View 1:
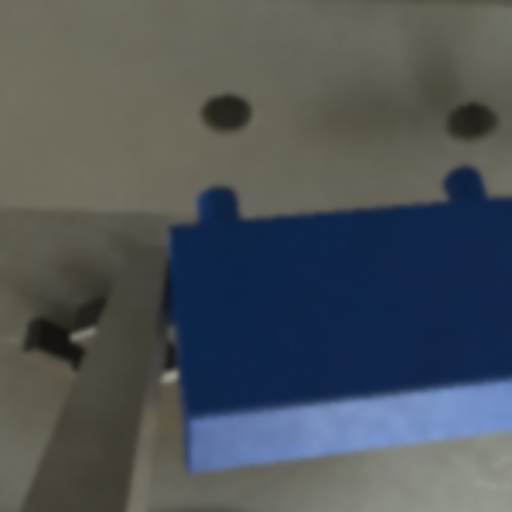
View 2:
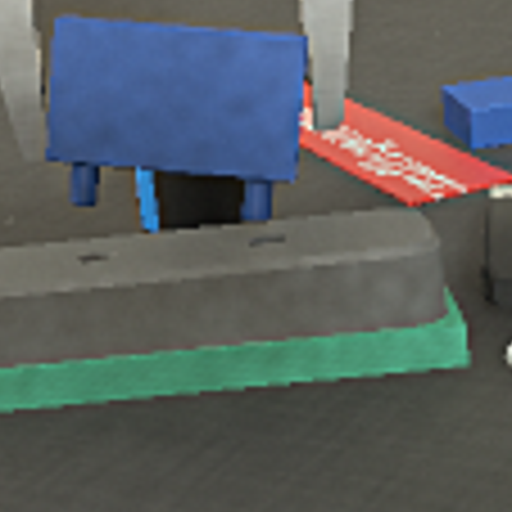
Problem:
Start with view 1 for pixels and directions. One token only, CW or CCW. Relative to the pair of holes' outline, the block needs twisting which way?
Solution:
CCW
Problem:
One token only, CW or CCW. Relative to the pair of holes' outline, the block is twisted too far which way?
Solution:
CW
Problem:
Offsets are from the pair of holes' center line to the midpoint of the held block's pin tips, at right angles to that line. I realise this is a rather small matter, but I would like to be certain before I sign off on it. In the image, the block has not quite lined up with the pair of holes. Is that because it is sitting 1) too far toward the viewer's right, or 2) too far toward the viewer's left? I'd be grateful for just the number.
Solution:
2
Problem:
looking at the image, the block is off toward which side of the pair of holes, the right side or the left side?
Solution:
the left side
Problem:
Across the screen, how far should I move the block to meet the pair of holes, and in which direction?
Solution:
1.1 mm to the right
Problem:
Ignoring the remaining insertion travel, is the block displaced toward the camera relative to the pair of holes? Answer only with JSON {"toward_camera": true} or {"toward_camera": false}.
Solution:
{"toward_camera": false}
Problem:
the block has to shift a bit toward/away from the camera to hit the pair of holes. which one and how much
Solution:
toward, 4.2 mm
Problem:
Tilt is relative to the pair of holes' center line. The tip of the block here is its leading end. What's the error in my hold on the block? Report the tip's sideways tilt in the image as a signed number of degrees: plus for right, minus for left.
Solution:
-11°
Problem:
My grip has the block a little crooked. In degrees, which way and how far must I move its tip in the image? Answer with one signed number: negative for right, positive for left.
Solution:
-11°
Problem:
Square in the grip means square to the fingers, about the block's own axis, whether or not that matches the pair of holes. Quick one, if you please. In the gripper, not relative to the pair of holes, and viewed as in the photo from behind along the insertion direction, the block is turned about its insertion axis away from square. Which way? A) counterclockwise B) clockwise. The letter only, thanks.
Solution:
B
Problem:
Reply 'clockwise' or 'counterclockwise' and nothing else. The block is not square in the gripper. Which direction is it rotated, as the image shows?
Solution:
clockwise
